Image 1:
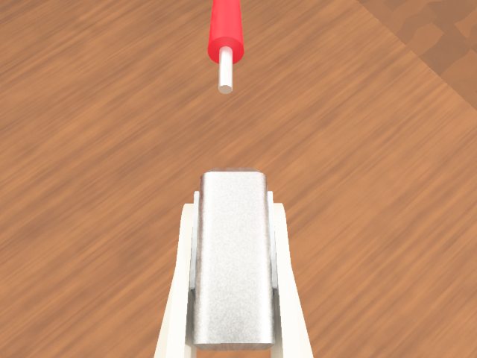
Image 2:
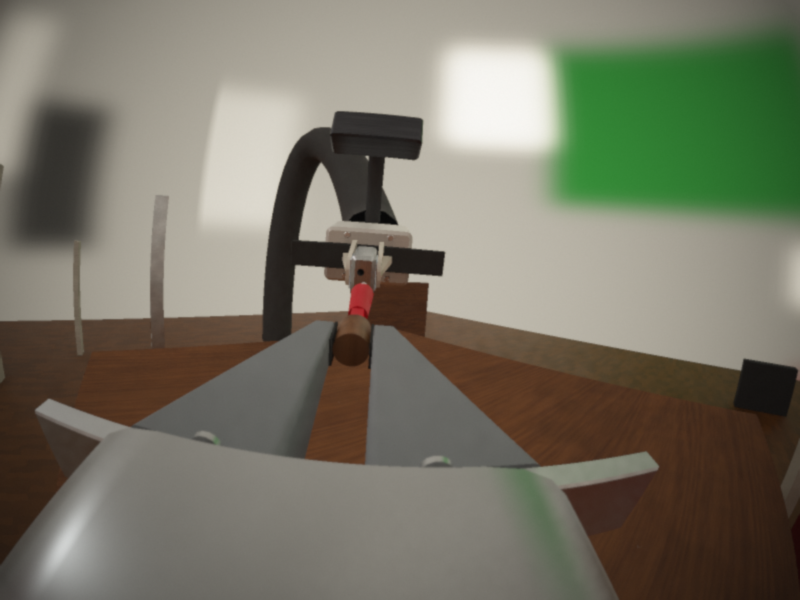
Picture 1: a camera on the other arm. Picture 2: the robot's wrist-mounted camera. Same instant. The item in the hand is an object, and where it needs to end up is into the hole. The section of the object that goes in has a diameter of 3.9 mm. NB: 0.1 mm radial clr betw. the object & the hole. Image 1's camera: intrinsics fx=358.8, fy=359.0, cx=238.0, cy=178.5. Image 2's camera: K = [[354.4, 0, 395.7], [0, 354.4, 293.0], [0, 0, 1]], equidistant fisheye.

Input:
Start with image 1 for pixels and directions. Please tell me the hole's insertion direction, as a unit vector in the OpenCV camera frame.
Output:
[0.01, 0.88, -0.47]
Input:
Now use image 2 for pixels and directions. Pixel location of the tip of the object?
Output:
[363, 286]
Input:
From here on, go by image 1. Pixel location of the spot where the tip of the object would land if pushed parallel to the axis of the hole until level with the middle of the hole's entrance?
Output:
[224, 183]
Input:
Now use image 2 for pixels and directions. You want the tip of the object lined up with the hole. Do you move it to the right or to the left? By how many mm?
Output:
3.6 mm left
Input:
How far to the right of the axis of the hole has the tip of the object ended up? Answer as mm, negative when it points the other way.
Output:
3.6
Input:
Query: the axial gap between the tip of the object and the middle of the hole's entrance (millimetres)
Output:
29.9
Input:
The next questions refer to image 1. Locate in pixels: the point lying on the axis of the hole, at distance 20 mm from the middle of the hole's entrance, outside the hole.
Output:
[238, 117]
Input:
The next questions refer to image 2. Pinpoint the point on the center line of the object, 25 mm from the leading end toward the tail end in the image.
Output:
[360, 300]
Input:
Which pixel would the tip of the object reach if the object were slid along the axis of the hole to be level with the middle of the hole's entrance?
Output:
[366, 272]
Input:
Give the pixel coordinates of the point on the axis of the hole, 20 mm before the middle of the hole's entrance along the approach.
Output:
[358, 280]
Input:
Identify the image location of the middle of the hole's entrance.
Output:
[360, 272]
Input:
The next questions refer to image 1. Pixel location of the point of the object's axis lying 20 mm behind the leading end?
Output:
[226, 40]
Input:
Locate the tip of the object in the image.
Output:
[225, 89]
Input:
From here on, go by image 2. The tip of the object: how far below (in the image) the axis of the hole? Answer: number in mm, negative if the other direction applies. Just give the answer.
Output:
0.4
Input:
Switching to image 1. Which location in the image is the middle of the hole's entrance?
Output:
[238, 183]
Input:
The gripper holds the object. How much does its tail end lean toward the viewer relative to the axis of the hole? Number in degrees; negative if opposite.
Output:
0
